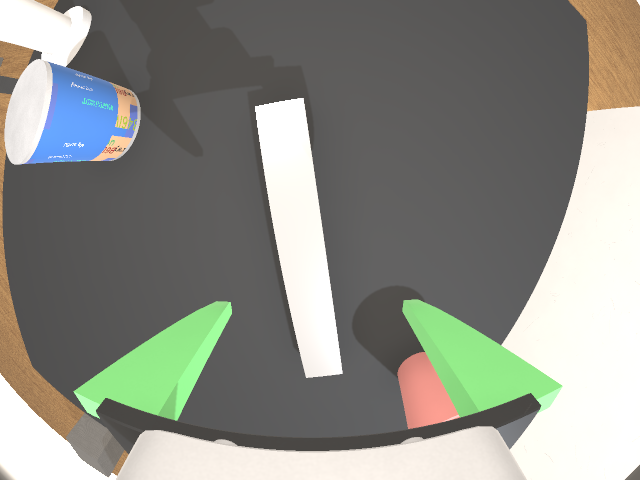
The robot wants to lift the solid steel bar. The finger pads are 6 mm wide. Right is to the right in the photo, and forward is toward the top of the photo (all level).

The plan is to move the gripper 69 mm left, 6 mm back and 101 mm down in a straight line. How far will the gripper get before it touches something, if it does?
About 92 mm
